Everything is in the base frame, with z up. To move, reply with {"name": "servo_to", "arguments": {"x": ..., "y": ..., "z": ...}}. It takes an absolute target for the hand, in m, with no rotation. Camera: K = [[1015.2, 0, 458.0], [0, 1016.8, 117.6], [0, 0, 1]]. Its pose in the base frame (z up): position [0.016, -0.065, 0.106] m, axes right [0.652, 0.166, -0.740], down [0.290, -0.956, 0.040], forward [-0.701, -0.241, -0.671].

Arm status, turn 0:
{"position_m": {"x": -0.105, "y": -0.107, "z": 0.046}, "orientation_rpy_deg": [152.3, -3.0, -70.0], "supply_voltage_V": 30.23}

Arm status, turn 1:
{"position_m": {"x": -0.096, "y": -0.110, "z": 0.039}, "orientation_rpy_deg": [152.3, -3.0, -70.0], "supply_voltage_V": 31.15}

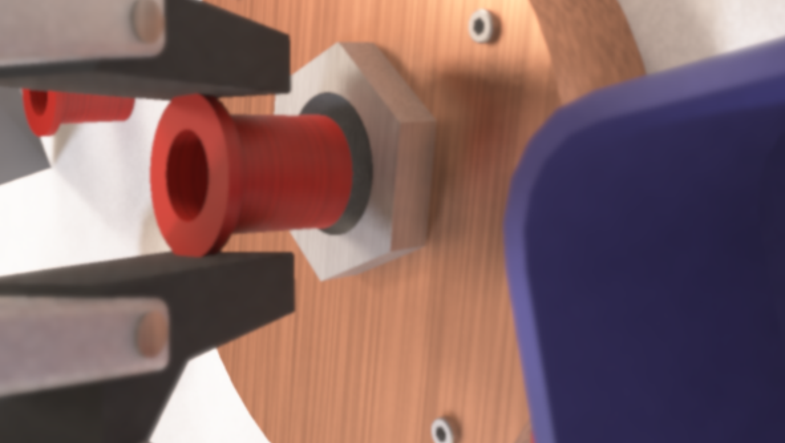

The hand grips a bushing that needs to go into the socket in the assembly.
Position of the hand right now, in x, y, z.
{"x": -0.096, "y": -0.110, "z": 0.039}
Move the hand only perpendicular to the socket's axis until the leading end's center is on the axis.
{"name": "servo_to", "arguments": {"x": -0.096, "y": -0.109, "z": 0.039}}
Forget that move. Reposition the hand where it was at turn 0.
{"name": "servo_to", "arguments": {"x": -0.105, "y": -0.107, "z": 0.046}}
